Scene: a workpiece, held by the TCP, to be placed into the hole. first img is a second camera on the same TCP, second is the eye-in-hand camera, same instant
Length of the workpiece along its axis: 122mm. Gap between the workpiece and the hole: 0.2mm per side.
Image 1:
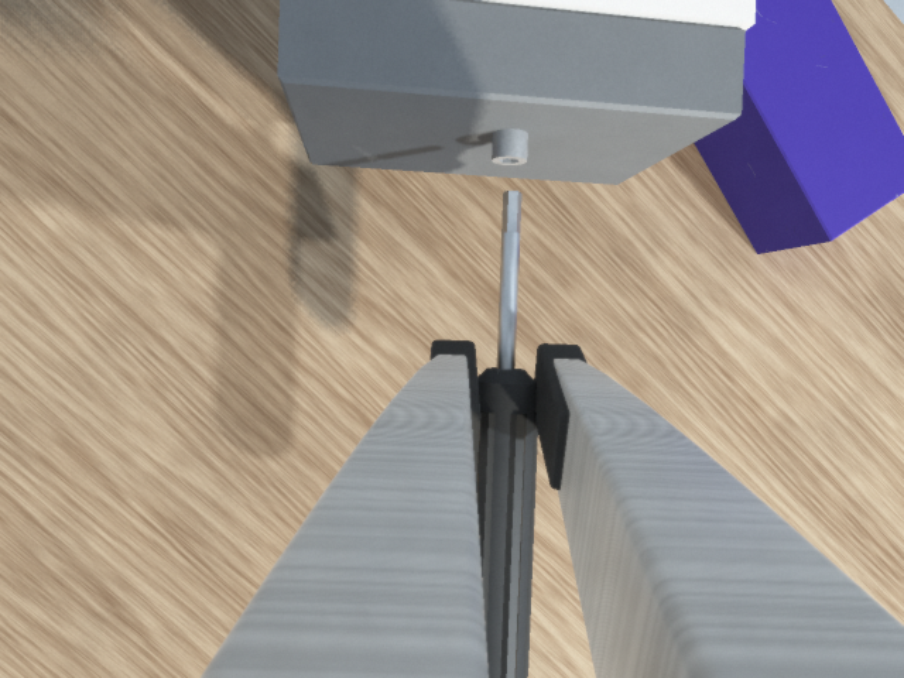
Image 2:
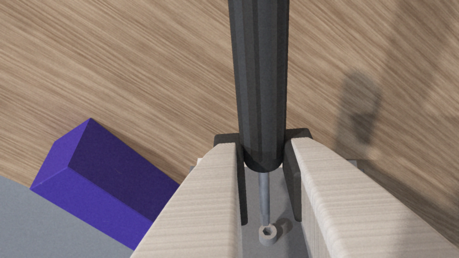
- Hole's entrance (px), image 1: (509, 161)
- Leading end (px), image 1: (512, 192)
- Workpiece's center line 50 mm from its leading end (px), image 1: (504, 397)
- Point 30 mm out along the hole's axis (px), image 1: (504, 285)
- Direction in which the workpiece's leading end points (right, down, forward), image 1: [0.04, -1.00, -0.02]
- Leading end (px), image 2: (265, 222)
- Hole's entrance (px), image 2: (267, 231)
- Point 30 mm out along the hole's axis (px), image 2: (266, 193)
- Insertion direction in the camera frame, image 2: [0.08, 0.71, 0.70]
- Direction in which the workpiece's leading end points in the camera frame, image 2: [0.08, 0.71, 0.70]
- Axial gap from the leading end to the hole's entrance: 7.4 mm
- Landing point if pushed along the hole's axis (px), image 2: (265, 231)
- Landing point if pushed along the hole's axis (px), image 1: (513, 161)
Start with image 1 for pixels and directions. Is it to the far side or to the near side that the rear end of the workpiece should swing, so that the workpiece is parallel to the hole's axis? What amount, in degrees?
0.0°
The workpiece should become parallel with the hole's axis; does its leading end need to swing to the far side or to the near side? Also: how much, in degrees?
0.0°
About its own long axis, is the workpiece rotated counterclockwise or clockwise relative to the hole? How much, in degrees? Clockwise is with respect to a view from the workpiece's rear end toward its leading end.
Unclear from this view: somewhere between 16.0° clockwise and 12.0° counterclockwise. I'd look again from closer, or from another side.
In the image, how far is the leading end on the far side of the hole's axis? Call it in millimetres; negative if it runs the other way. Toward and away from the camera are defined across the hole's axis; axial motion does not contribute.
+0.1
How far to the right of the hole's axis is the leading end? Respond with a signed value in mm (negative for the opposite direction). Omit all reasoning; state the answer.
+1.1
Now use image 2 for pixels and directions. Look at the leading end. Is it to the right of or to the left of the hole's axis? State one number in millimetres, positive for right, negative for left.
-1.1
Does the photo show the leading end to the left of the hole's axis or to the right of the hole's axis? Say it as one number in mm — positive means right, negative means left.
-1.1
